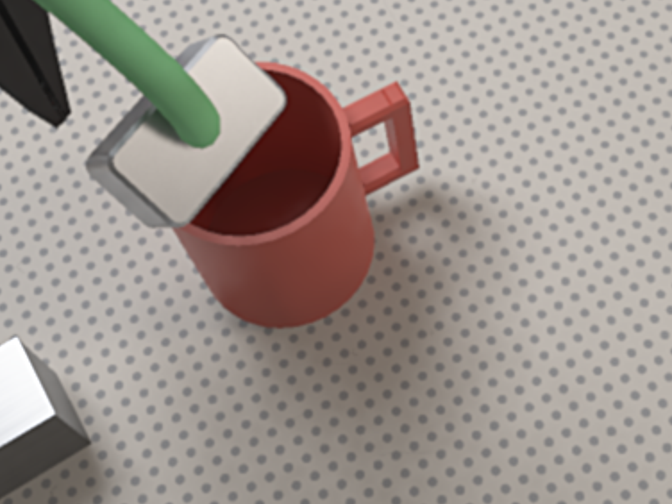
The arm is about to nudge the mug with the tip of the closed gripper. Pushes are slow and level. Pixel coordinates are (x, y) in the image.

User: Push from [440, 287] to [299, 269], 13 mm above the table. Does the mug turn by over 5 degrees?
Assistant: Yes.

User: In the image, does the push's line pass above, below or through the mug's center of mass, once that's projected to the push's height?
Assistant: Below it

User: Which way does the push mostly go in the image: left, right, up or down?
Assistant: left
